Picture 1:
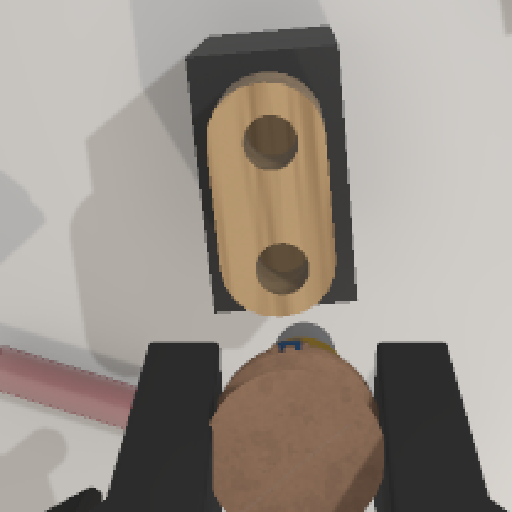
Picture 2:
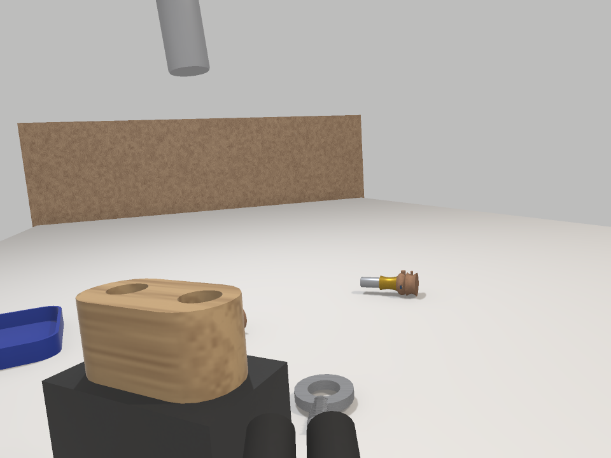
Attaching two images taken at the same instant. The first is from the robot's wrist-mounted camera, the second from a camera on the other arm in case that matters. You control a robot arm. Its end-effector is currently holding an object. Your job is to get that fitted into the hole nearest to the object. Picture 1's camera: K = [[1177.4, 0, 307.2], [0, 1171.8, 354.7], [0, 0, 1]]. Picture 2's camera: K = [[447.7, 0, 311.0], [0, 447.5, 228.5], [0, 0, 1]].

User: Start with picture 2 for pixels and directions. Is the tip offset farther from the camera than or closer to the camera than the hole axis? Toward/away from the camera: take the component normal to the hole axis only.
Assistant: Farther
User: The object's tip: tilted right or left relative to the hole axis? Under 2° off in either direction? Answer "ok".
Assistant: Right
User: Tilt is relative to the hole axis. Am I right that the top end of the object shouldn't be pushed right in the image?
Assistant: No
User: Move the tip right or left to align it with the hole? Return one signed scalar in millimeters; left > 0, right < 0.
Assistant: 2.8
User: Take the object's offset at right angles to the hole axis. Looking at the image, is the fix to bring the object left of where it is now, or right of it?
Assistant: The fix is to bring it left.
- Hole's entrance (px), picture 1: (282, 269)
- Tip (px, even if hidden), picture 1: (304, 351)
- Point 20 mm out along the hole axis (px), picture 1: (281, 293)
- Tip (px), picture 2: (189, 71)
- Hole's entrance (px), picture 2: (200, 296)
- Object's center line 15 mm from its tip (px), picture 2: (179, 12)
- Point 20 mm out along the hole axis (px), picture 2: (193, 223)
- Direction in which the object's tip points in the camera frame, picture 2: [0.14, 0.98, 0.12]
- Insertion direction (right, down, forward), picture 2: [0.06, 0.99, 0.14]
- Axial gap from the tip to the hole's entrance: 59.9 mm
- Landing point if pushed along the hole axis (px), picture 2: (210, 291)
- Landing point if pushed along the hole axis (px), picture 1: (303, 266)
